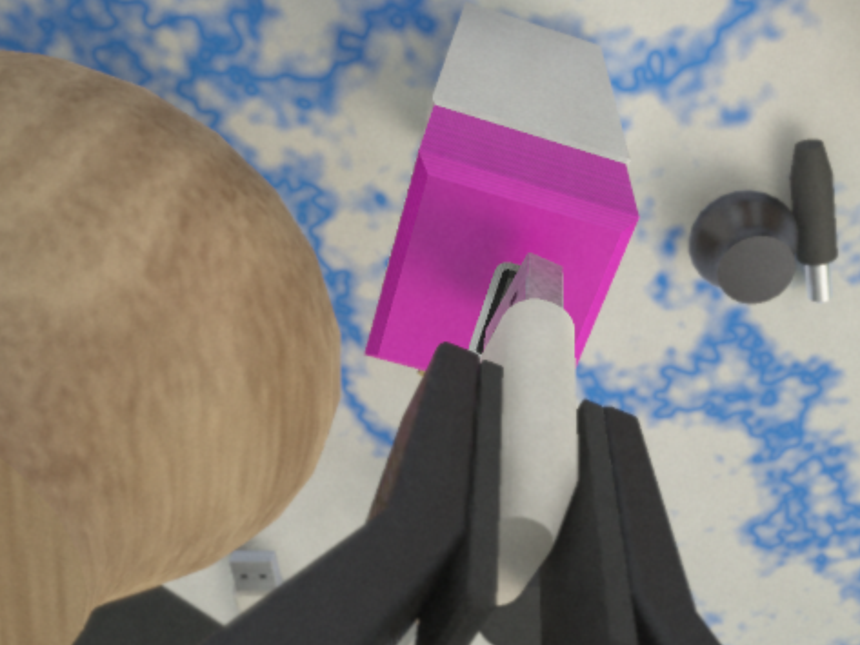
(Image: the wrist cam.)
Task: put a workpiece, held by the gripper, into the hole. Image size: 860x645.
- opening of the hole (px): x=509, y=316
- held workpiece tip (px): x=523, y=299
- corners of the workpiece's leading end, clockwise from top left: x=528, y=250, x=564, y=266, x=519, y=344, x=485, y=330
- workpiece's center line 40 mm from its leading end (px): x=505, y=562
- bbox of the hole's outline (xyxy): [474, 267, 545, 363]
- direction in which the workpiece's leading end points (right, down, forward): [0.04, -0.53, 0.85]
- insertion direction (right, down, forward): [0.02, -0.51, 0.86]
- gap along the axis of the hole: 0.4 cm
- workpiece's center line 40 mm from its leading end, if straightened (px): x=517, y=554
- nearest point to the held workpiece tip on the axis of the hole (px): x=508, y=334
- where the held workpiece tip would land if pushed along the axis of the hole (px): x=524, y=282
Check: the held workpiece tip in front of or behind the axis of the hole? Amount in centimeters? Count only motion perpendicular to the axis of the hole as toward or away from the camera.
in front, 0.5 cm
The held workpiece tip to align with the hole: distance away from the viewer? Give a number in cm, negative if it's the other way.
+0.5
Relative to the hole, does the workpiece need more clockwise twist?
No.
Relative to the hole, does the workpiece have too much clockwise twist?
Yes.
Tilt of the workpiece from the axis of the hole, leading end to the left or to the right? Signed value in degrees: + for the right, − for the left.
+1
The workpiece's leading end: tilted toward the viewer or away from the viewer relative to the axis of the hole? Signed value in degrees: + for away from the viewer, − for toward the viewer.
-1
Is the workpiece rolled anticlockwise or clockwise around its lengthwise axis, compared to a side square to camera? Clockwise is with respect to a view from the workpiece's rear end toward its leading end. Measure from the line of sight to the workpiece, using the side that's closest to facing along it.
clockwise
